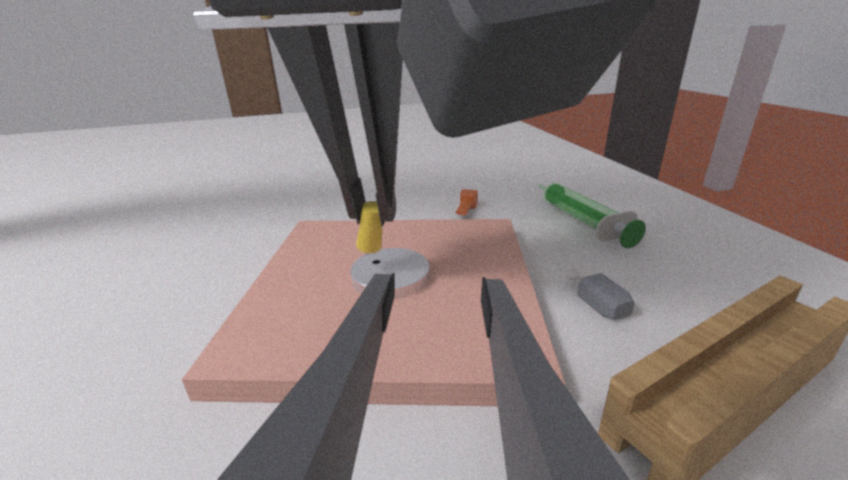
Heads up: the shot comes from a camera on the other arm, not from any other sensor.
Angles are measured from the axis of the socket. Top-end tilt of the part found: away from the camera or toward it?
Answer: The top end is tilted 16.2° toward the camera.
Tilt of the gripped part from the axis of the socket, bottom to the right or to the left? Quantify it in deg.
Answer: 8.9 deg left
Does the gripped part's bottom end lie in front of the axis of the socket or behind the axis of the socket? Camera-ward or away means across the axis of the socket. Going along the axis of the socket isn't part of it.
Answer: In front
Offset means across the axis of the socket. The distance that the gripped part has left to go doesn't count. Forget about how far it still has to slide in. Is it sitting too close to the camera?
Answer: Yes
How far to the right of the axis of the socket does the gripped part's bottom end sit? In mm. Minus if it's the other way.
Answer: -4.3
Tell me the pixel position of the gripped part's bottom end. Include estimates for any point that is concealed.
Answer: (368, 252)
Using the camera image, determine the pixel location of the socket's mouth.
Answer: (376, 261)
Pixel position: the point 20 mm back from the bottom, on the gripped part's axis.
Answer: (371, 226)
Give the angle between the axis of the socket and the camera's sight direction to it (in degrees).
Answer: 60.0
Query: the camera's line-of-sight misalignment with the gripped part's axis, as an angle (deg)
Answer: 45.7
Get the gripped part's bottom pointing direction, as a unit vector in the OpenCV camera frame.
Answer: [-0.17, 0.73, 0.66]
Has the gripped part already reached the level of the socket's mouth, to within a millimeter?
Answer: No
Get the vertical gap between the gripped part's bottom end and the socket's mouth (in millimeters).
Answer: 11.8
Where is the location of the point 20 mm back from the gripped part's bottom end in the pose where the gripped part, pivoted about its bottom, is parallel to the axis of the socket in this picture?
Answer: (364, 221)
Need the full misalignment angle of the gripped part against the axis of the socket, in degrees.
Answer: 18.4
